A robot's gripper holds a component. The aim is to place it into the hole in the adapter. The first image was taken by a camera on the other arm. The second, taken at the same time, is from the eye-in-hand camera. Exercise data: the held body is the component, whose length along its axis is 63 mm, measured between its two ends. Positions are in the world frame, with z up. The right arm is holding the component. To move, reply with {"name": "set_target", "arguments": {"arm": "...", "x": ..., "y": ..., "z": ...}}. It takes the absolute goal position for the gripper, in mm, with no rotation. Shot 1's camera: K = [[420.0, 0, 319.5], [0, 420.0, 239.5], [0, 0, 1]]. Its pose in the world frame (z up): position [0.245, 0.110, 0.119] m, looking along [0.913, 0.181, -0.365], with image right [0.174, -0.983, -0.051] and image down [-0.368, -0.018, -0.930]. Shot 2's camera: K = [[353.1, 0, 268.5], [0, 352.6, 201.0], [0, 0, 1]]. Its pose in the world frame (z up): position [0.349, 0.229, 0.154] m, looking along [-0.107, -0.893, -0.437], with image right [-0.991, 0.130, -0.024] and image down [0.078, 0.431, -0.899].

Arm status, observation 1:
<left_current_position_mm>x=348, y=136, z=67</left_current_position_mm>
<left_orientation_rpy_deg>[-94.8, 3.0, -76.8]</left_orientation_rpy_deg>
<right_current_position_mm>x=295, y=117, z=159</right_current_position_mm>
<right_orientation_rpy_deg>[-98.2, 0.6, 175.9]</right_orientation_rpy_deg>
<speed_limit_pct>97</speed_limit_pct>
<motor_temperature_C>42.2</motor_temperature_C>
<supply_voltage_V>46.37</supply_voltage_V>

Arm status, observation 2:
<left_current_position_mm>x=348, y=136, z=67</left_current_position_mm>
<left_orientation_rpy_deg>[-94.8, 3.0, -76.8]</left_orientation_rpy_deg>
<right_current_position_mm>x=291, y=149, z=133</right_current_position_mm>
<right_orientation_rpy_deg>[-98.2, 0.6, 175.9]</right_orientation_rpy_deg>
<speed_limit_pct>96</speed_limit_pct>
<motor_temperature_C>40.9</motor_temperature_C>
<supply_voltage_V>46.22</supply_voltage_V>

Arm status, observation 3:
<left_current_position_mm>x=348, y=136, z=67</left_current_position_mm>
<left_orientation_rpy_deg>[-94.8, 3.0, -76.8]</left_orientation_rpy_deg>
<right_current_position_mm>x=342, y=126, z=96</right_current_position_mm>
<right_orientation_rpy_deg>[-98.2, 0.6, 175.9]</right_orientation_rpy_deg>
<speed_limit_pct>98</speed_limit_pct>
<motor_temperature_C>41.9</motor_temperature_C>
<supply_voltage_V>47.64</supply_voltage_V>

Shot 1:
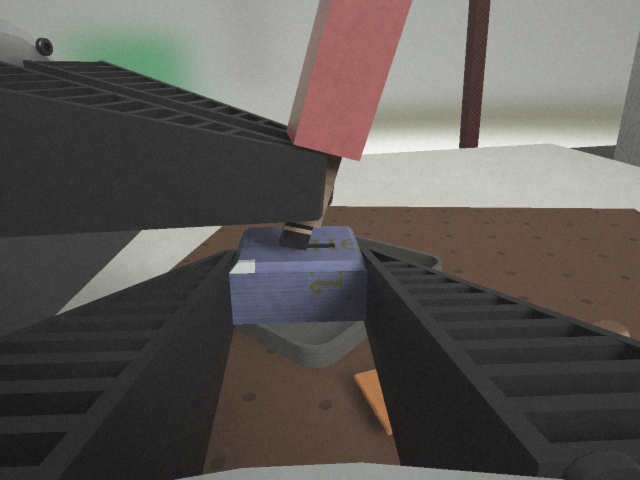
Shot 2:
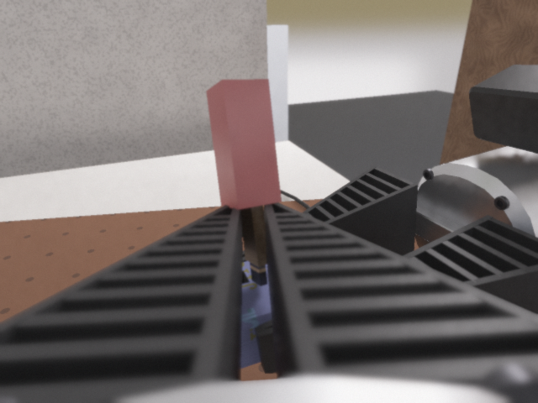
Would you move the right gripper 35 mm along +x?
{"name": "set_target", "arguments": {"arm": "right", "x": 377, "y": 126, "z": 96}}
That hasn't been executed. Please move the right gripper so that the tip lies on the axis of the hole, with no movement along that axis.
{"name": "set_target", "arguments": {"arm": "right", "x": 347, "y": 120, "z": 96}}
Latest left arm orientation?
[-94.8, 3.0, -76.8]
